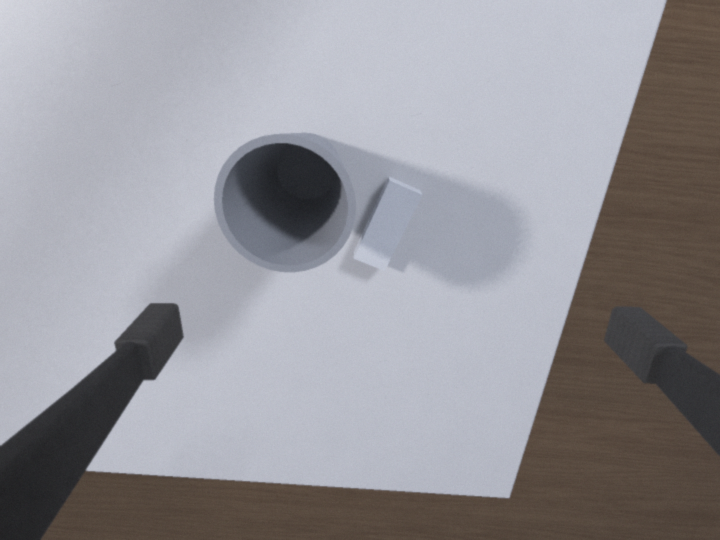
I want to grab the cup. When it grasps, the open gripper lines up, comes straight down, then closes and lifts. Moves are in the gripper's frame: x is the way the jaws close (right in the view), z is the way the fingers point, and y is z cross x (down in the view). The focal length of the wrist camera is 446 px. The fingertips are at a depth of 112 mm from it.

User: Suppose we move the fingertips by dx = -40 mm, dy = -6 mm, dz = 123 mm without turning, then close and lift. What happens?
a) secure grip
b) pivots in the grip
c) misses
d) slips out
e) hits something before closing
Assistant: a

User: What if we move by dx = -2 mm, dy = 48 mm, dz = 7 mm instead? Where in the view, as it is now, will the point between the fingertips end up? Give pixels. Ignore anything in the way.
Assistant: (379, 446)

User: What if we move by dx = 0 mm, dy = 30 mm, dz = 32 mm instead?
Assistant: (384, 352)
